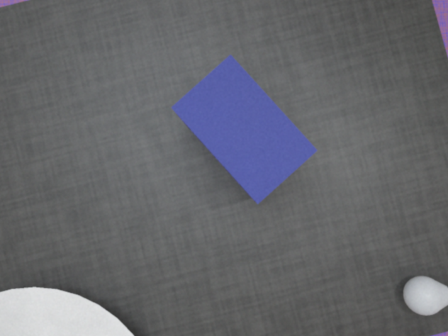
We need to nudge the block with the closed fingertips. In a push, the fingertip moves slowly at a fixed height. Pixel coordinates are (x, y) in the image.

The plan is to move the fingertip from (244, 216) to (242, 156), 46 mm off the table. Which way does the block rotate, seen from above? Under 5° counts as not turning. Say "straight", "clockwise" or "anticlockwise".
anticlockwise
